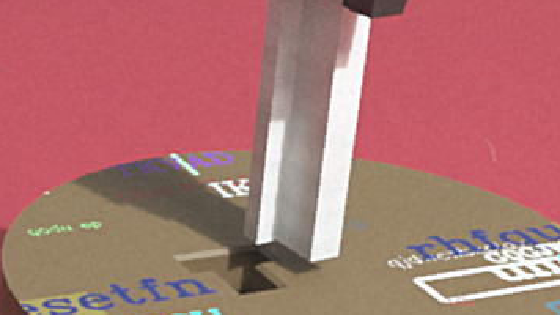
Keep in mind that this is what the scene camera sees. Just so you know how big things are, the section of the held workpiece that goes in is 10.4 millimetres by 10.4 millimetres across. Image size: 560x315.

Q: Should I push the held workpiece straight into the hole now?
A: No. Turn the held workpiece 7° clockwise, as seen from its rear end. Shift the held workpiece 7 mm to the left and 4 mm toward the viewer. Then push it straight in.
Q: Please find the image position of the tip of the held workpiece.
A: (299, 244)
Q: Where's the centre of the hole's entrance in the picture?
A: (240, 269)
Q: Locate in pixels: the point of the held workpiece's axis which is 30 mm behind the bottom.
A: (326, 19)
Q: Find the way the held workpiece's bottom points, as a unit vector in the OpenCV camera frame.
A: [-0.03, 0.88, 0.48]
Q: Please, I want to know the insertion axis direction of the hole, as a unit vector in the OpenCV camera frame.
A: [-0.03, 0.88, 0.48]
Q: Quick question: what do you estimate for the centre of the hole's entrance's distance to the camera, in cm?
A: 21.4 cm
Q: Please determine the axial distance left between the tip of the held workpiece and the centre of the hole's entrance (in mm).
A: 3 mm
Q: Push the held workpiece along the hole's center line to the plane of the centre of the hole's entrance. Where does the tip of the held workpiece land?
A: (297, 262)
